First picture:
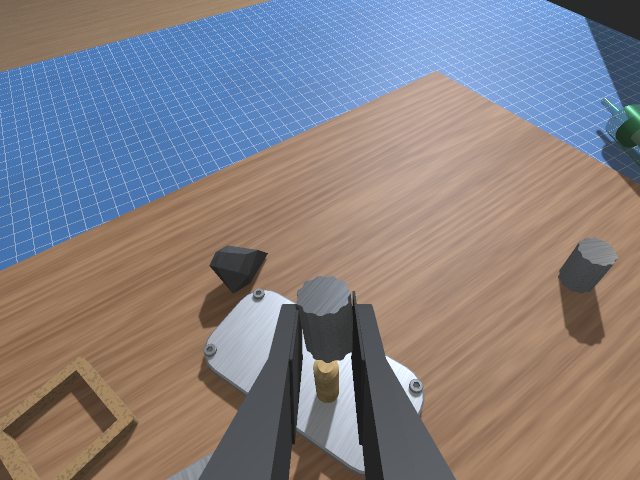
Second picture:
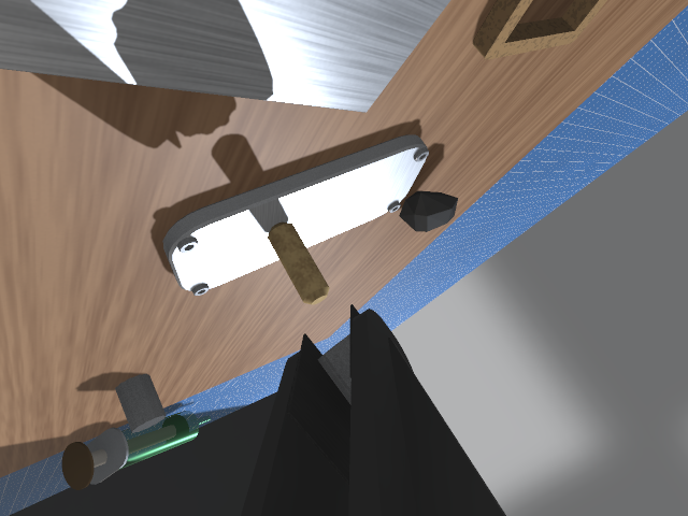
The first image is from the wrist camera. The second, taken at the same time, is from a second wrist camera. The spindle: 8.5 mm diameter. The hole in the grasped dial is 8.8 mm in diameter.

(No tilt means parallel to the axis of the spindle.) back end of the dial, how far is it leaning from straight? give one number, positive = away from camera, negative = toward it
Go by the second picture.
+10°

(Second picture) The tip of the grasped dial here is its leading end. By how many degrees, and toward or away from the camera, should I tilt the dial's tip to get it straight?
10 degrees, away from the camera.

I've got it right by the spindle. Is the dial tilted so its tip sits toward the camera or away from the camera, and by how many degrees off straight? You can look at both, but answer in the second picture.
Tip toward the camera, 10°

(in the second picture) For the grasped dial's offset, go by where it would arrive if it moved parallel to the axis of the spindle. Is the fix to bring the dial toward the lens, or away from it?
Toward the lens, 3 mm.

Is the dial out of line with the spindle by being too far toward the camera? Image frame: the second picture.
No

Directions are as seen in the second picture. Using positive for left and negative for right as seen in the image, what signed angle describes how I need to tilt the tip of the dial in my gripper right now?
-7°

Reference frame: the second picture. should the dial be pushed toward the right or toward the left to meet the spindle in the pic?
toward the right
